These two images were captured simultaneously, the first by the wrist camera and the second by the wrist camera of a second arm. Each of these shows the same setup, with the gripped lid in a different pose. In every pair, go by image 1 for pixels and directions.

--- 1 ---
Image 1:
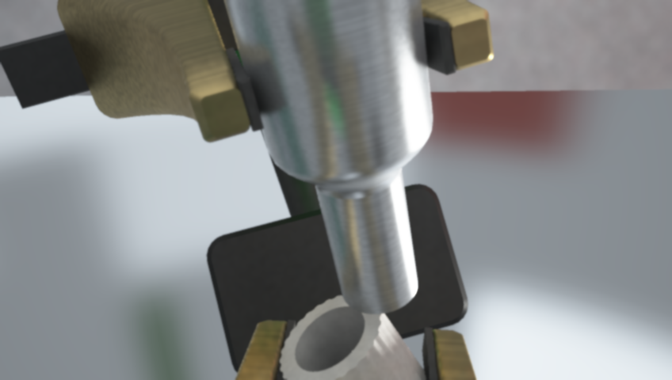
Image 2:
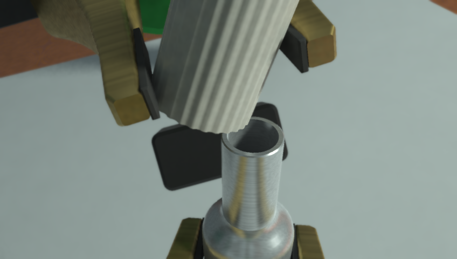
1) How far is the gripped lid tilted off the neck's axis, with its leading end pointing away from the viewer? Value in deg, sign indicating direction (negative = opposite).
7
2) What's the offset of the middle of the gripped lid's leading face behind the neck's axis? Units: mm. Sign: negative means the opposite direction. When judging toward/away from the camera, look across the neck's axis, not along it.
-2
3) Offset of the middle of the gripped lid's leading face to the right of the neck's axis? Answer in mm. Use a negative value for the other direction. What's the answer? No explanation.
-8
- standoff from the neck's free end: 6 mm

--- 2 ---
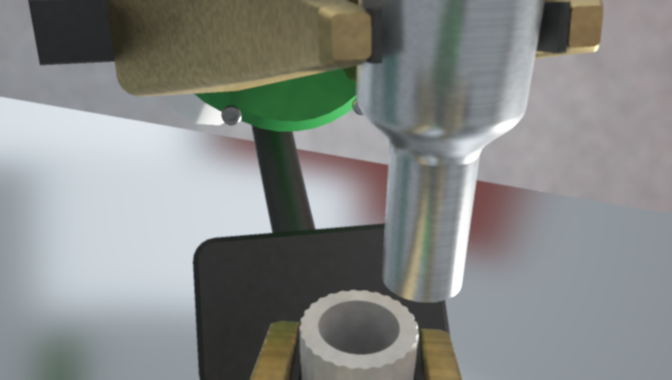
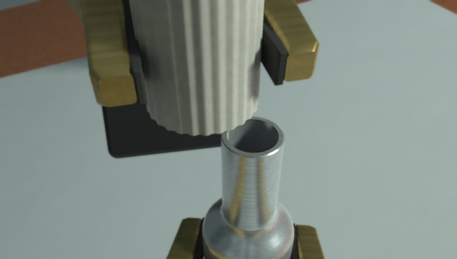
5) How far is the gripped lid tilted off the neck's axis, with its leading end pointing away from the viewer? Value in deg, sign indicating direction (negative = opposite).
0
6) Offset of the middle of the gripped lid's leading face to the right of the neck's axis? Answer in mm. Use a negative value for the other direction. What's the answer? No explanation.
-8
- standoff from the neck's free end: 8 mm

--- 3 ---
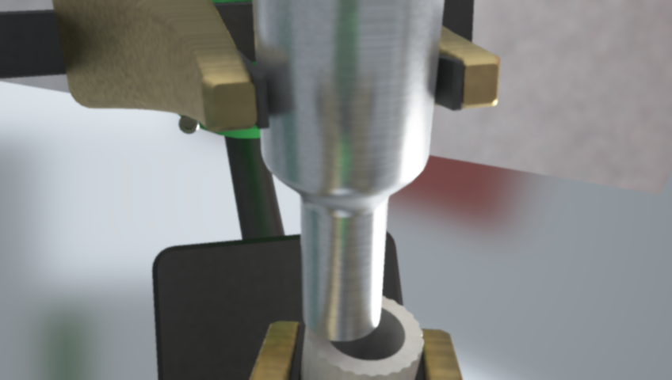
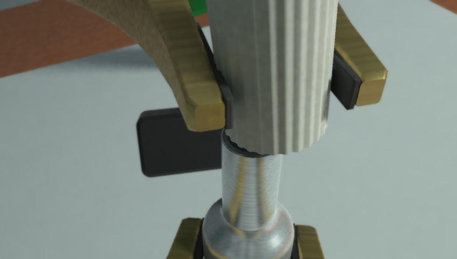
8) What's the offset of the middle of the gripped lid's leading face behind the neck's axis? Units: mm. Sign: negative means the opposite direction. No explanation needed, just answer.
1
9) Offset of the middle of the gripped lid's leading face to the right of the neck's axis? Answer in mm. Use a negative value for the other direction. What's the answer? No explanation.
3
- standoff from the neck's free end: 3 mm

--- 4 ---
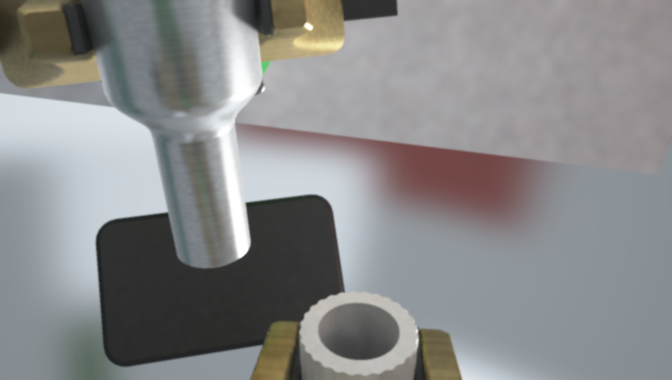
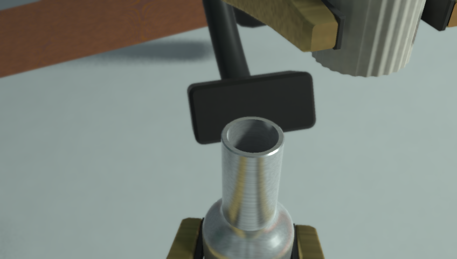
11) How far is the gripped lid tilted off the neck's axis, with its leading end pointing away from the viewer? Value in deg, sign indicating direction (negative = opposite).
-1
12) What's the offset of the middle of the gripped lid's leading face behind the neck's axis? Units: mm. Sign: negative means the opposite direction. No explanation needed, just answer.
-11
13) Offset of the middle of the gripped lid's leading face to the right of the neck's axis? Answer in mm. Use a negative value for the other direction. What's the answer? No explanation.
19
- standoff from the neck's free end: 9 mm

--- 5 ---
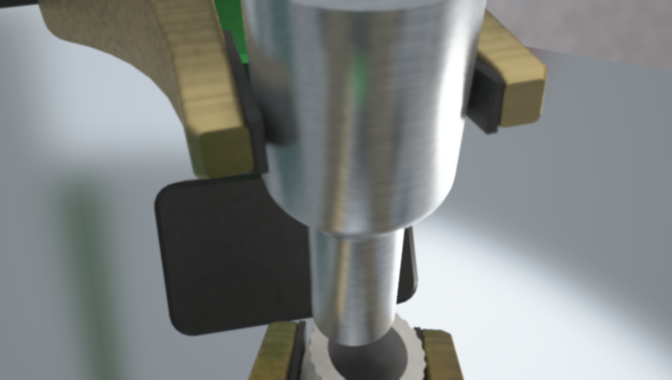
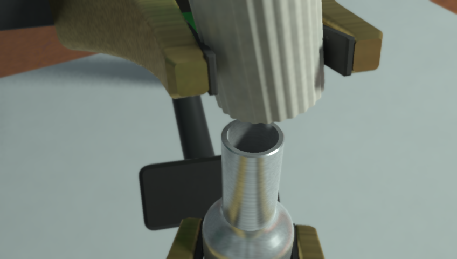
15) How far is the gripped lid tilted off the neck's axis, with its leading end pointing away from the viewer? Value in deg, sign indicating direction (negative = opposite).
0
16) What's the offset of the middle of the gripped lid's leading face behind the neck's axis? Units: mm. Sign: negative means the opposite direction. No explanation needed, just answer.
0
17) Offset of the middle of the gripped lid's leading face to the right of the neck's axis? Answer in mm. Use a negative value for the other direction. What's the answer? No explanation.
2
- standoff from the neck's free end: 9 mm

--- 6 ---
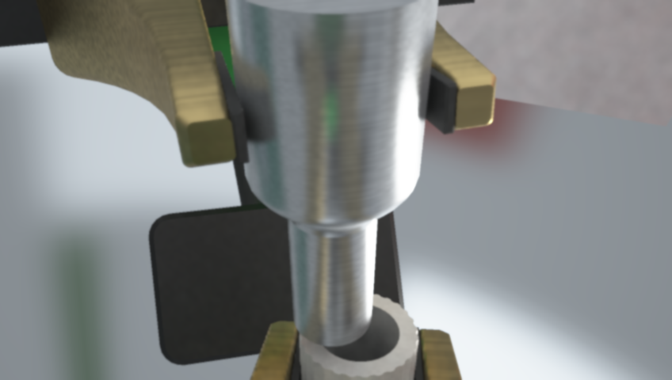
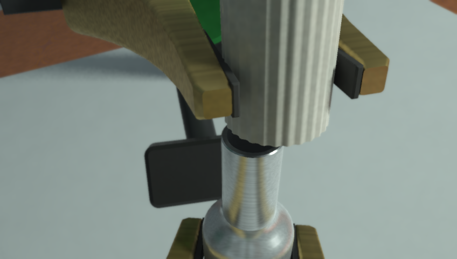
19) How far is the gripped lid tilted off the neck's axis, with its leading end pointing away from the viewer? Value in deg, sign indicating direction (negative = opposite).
7
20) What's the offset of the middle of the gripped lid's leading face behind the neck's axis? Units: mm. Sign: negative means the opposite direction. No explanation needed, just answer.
0
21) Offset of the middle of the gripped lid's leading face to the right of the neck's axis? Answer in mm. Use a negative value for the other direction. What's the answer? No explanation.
4
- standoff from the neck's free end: 3 mm
